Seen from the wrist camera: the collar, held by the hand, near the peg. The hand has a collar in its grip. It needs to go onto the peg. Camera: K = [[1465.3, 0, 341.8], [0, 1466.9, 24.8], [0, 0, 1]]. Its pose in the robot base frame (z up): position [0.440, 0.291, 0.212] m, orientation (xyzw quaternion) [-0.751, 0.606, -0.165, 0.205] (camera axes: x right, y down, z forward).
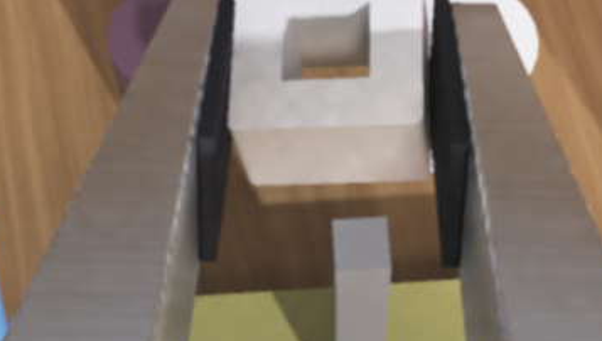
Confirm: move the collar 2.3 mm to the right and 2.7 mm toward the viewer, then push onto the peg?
No. That move goes the wrong way. Swing the collar's top 6° to the right, pivoting on its leading end. Twist it 5° anticlockwise, as seen from its top. Move the collar 2.3 mm to the right and 2.7 mm away from the viewer. Then guide it straight on.
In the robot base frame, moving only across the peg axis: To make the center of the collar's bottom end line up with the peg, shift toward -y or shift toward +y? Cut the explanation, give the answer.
-y
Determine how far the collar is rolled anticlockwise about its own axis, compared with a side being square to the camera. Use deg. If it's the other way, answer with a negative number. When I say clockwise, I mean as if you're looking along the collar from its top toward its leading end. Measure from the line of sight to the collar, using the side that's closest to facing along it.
-13
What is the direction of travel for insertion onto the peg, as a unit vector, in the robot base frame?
[0.00, 0.00, -1.00]
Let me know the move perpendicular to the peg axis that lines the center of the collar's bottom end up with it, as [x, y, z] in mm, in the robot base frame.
[3.1, -1.8, 0.0]
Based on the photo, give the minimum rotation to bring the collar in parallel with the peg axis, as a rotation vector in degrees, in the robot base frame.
[6, 2, 0]
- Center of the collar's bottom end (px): (341, 102)
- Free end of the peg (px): (361, 243)
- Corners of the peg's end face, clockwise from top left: (332, 220), (386, 216), (391, 268), (335, 271)
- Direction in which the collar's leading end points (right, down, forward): [0.11, 0.50, 0.86]
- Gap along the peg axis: 41.2 mm
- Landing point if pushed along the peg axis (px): (341, 264)
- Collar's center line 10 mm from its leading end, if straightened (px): (341, 49)
